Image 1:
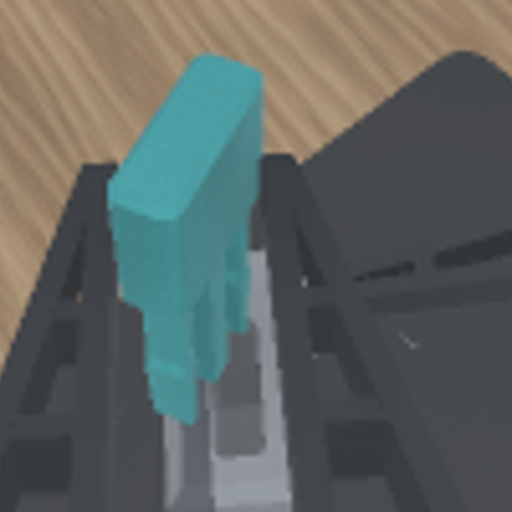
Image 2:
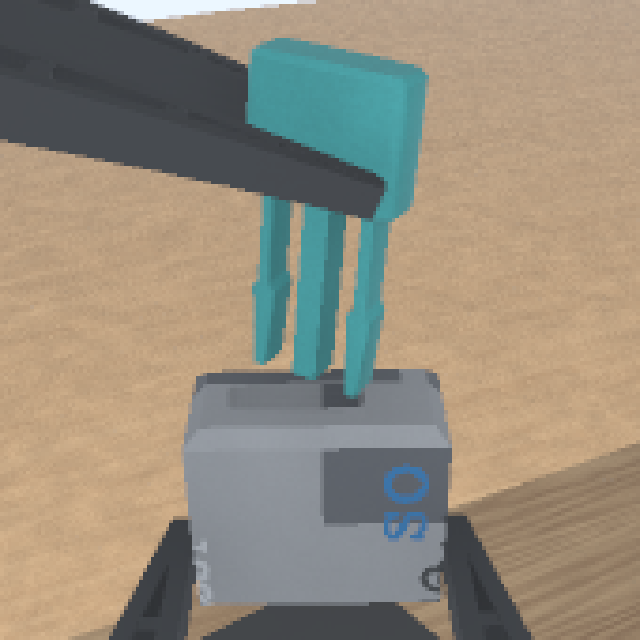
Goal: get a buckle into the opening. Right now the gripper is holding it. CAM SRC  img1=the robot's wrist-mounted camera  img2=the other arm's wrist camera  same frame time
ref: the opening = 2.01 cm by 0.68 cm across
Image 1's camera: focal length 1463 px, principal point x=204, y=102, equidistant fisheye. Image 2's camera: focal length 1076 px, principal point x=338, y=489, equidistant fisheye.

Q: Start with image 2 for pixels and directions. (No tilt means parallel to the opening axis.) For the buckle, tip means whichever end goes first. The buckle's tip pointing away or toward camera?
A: away
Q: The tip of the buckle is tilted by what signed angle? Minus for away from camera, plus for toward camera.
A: -3°
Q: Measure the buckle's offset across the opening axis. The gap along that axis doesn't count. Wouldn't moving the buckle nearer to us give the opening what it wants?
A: Yes
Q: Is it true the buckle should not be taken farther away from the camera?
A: Yes
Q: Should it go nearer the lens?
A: Yes
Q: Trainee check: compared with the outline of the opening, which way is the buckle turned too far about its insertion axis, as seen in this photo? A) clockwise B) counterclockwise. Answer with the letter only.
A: A
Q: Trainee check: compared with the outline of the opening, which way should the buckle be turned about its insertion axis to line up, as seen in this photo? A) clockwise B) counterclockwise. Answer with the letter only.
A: B
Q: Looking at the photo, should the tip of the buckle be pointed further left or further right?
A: It should be pointed further right.
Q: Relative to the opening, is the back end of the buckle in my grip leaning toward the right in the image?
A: Yes
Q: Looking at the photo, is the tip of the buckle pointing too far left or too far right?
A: It's pointing too far left.
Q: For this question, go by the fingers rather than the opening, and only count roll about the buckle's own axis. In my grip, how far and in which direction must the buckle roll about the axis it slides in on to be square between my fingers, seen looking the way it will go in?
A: 29° counterclockwise
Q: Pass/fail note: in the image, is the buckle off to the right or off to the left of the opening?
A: Off to the right
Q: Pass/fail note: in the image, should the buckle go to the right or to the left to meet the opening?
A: To the left
